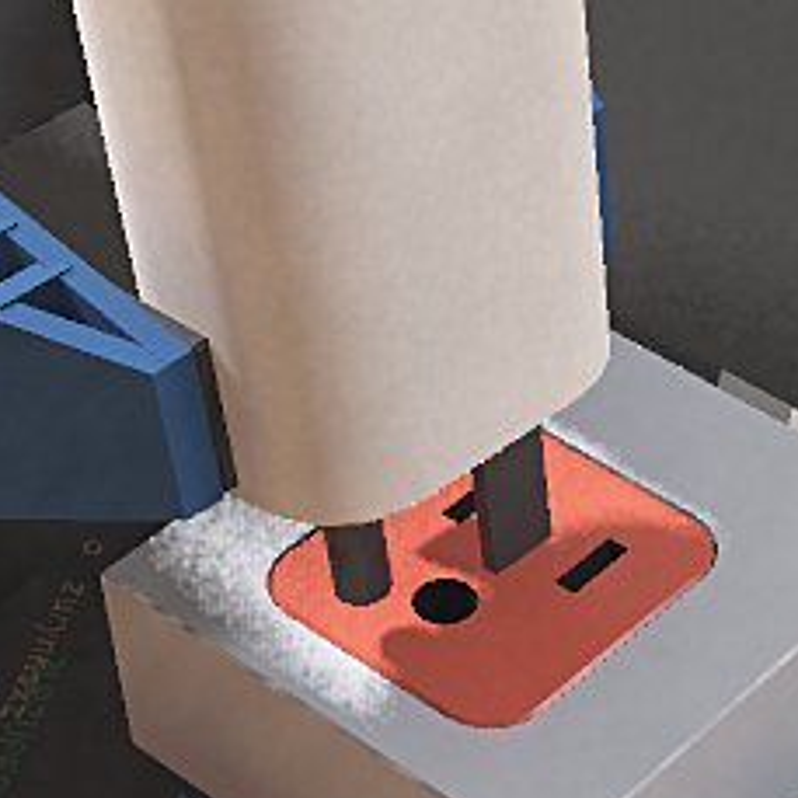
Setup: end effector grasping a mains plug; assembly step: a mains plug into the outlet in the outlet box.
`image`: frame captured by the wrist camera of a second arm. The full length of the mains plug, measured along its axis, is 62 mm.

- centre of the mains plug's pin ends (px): [418, 555]
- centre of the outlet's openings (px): [493, 563]
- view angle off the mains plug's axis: 52°
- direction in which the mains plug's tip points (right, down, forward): [0.08, 0.68, 0.73]
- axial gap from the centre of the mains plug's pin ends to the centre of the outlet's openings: 4.1 mm
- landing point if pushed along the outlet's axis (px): [420, 592]
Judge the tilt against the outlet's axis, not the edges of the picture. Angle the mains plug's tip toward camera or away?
away
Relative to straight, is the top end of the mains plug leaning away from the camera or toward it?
It leans 4 degrees away from the camera.
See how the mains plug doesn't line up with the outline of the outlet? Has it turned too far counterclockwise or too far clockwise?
clockwise
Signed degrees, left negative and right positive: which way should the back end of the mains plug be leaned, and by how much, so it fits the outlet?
+4°
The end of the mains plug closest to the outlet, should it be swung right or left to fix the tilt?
It should be swung left.
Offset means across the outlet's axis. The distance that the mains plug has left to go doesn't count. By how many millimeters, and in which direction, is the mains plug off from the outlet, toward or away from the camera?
3.0 mm toward the camera
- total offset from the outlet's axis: 6.8 mm
